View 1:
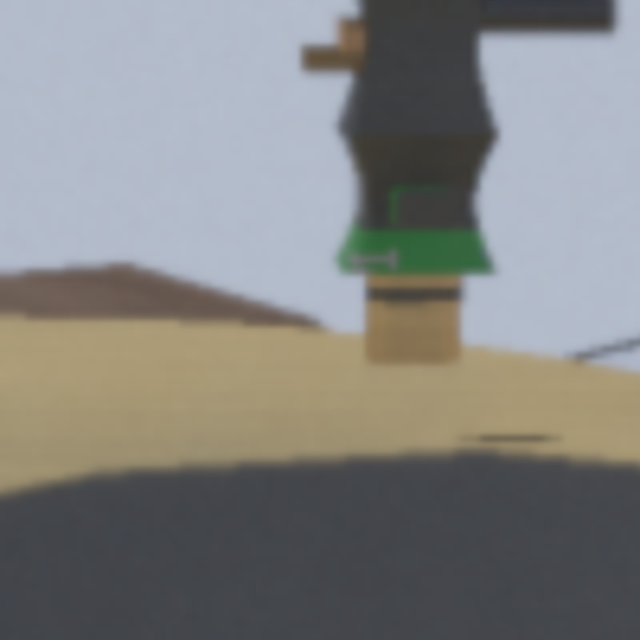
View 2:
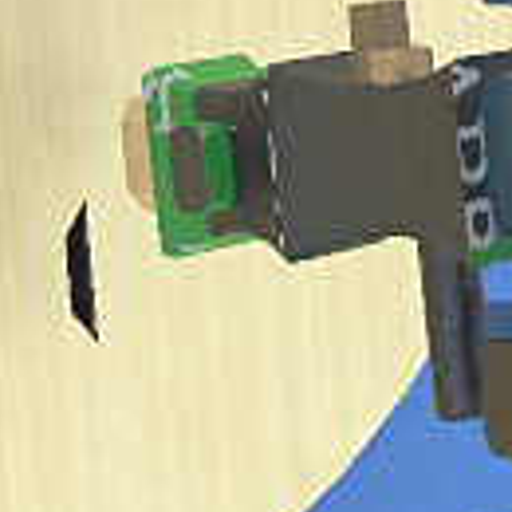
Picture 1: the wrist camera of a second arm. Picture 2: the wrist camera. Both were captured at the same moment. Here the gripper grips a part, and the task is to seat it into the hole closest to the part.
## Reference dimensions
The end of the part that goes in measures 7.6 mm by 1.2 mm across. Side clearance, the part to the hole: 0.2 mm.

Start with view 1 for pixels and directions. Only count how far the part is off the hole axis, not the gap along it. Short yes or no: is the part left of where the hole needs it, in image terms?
Yes
